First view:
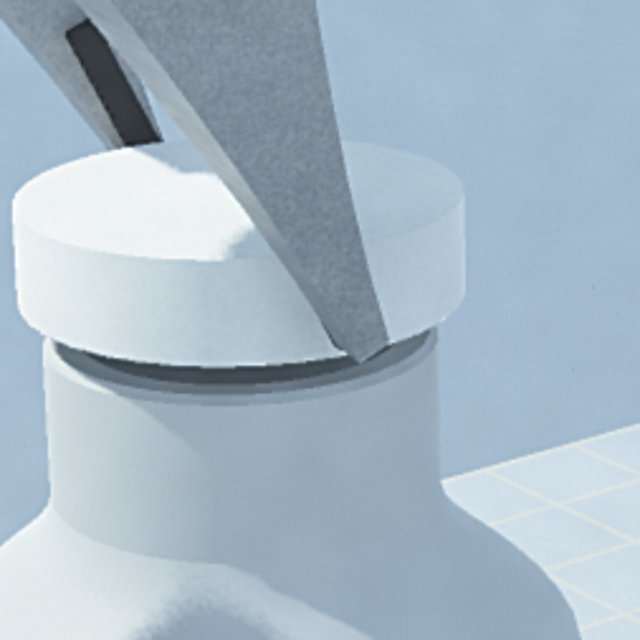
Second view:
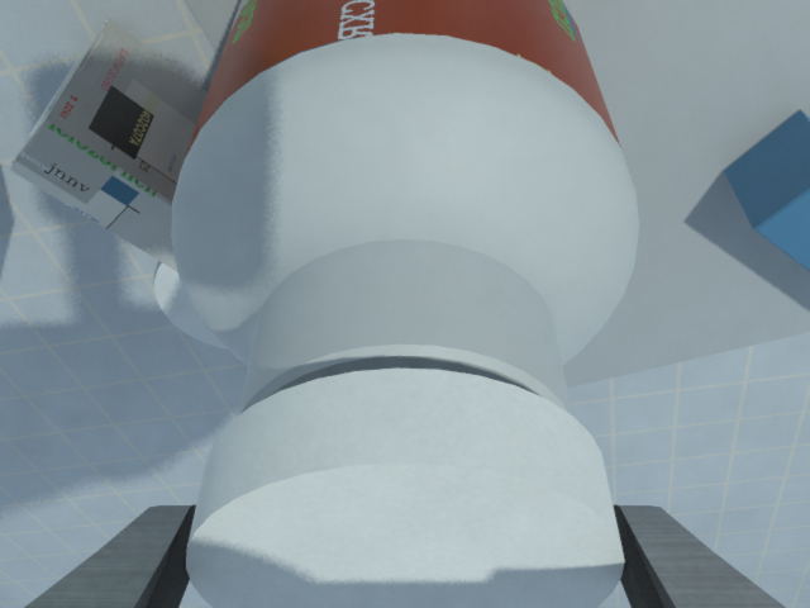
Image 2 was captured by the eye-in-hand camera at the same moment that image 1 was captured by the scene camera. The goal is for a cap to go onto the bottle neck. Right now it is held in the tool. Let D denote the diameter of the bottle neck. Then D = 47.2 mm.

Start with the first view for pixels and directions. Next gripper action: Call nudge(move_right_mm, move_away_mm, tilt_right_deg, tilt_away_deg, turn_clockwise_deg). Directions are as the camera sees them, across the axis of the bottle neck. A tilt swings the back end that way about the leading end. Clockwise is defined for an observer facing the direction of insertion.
nudge(-0.3, -0.1, 0, 0, 0)
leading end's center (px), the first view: (241, 292)
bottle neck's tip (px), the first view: (239, 329)
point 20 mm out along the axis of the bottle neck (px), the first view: (233, 167)
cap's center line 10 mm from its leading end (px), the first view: (238, 211)
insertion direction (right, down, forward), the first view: [0.04, 0.97, 0.25]
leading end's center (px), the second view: (405, 491)
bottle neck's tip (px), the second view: (405, 461)
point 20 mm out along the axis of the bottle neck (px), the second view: (405, 605)
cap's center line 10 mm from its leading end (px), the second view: (405, 562)
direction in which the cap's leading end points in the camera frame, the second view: [0.00, -0.71, 0.70]
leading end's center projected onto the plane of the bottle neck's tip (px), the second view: (405, 462)
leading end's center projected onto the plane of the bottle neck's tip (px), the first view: (242, 329)
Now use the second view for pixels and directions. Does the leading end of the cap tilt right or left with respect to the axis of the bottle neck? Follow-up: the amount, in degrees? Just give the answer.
0°
